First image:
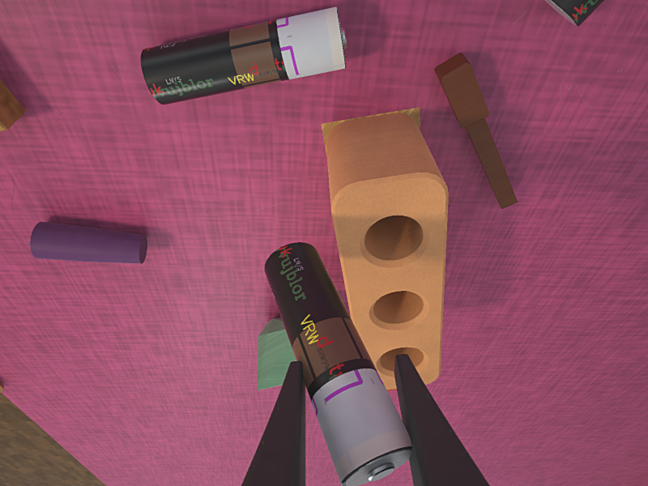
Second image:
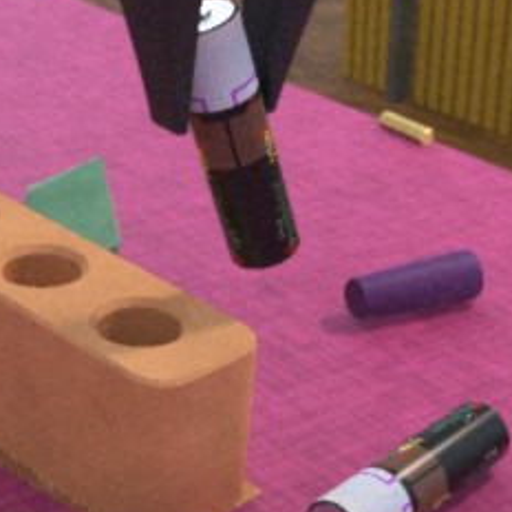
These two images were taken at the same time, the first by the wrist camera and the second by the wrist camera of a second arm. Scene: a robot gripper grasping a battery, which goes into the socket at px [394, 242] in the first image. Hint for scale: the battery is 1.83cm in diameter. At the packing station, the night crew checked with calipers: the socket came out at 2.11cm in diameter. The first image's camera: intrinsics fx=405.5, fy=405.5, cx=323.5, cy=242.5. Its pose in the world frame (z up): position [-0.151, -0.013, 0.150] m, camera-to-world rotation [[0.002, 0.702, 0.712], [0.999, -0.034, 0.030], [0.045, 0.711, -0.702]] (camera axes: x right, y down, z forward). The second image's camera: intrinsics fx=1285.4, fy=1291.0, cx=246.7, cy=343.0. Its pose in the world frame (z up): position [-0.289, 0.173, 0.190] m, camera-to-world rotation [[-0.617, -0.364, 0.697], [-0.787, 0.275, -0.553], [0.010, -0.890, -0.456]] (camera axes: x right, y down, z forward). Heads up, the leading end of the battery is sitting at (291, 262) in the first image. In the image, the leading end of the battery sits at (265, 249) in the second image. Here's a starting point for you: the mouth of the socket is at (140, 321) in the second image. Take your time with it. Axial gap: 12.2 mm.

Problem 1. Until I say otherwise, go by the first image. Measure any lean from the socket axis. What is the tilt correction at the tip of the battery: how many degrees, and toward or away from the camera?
8° away from the camera
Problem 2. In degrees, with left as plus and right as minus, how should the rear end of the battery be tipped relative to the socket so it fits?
+18°
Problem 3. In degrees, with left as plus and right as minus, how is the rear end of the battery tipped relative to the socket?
-18°
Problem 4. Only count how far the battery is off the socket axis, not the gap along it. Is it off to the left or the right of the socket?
left
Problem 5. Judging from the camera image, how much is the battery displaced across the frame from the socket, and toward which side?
35.6 mm toward the left
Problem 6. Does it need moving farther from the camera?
Yes.
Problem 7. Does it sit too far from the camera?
No.
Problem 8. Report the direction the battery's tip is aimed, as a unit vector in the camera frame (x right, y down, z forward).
[-0.35, -0.67, 0.65]
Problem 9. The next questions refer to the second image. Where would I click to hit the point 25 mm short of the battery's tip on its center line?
(241, 166)
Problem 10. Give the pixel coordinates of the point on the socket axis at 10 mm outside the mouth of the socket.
(141, 285)
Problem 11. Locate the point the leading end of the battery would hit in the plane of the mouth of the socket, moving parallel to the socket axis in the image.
(261, 291)
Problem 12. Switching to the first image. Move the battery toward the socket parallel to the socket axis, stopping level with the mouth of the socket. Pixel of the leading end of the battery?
(292, 238)
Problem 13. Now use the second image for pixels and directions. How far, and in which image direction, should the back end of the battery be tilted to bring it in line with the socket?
18° to the right
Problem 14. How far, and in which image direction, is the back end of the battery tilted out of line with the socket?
18° to the left
